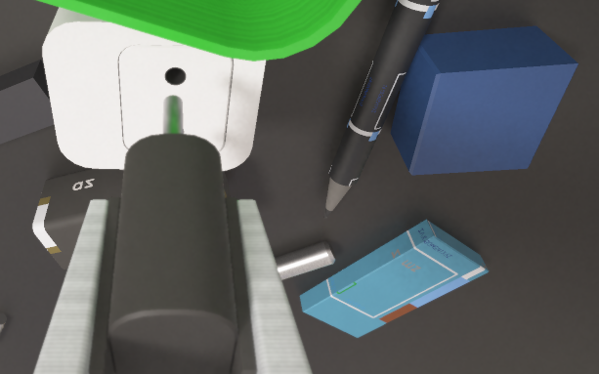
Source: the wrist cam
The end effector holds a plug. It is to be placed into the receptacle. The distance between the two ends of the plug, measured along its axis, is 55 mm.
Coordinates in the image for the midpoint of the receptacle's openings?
(174, 105)

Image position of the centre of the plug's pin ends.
(172, 132)

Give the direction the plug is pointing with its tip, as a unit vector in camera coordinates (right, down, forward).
[0.00, -0.68, 0.73]

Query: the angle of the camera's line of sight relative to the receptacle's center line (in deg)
36°

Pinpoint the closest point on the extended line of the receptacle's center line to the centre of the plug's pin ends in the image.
(173, 152)

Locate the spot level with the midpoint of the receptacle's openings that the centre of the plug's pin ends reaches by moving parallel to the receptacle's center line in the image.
(174, 85)

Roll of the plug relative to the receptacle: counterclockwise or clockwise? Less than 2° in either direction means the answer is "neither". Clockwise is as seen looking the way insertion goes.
neither

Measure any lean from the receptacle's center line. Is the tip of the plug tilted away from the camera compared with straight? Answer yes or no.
no

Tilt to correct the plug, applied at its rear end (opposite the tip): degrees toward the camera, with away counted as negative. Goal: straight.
3°

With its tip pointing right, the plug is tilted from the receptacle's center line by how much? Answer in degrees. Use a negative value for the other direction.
-1

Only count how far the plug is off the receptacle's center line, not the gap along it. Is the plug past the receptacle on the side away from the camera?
No

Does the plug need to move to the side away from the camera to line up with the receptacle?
Yes
